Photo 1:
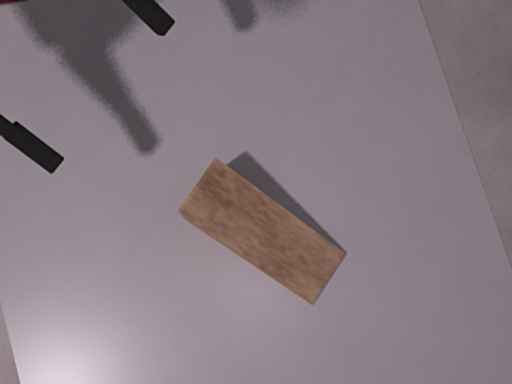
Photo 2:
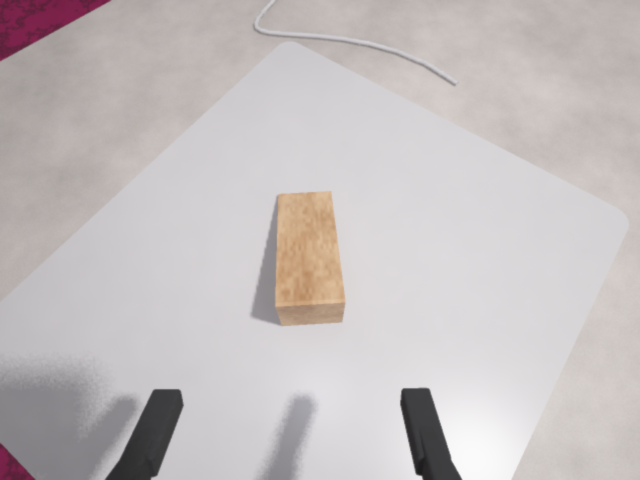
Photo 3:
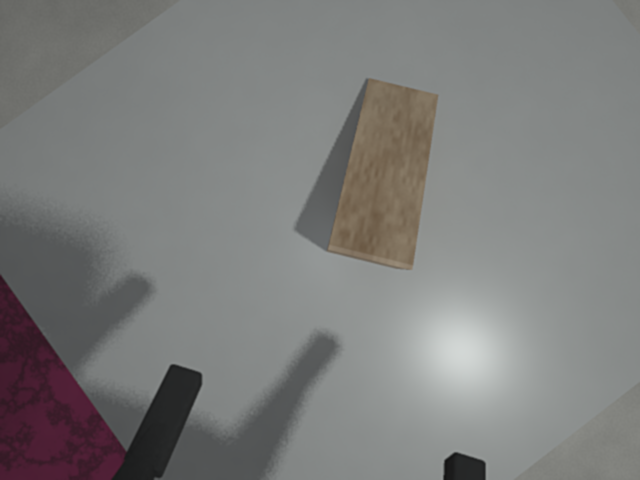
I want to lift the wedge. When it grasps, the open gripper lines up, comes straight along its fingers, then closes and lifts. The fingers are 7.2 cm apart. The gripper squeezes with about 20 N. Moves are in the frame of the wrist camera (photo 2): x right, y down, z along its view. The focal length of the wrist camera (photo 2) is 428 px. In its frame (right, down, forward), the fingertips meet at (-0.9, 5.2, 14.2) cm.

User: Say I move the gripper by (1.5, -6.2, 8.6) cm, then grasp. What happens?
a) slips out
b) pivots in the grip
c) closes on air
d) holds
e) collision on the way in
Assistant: c

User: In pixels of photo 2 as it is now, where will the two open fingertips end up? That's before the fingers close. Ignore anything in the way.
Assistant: (262, 222) and (398, 221)

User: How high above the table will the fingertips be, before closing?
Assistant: 4.1 cm

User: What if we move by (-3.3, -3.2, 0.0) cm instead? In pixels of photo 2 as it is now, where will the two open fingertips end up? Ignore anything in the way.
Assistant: (83, 302) and (300, 300)

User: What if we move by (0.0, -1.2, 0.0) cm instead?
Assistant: (183, 361) and (400, 360)

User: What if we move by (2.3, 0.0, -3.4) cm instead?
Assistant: (230, 446) and (516, 445)

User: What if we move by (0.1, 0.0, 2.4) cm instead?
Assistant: (204, 374) and (390, 373)
